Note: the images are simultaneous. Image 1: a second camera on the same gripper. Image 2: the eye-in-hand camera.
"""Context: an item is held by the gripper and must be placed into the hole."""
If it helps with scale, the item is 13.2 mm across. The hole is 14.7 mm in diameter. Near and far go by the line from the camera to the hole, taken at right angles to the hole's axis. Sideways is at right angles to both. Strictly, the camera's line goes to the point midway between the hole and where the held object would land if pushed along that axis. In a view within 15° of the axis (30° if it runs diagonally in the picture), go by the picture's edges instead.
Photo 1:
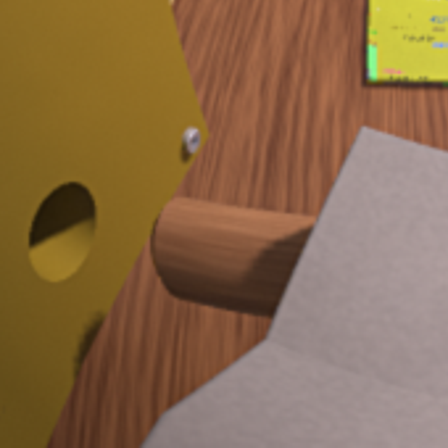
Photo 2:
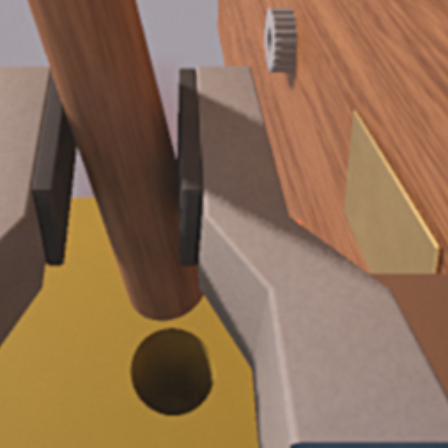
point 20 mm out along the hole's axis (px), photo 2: (174, 314)
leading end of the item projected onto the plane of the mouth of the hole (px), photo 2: (168, 333)
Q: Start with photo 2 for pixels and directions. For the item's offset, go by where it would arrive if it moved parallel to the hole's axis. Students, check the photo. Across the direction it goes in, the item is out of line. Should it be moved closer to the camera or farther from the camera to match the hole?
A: Closer
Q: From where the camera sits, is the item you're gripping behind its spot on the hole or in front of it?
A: Behind
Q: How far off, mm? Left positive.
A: 0.9 mm
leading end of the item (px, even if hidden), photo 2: (169, 293)
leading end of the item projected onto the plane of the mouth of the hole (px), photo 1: (85, 195)
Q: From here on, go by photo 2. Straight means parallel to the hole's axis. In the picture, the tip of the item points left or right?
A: right
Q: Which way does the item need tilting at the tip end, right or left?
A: Left
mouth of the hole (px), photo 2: (172, 369)
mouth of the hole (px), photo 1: (64, 232)
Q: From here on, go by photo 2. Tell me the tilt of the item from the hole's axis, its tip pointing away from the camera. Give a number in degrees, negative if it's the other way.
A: -11
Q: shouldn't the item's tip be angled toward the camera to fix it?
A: no
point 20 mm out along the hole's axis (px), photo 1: (189, 308)
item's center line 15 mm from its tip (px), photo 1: (275, 265)
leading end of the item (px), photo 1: (170, 245)
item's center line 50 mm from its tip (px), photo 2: (95, 42)
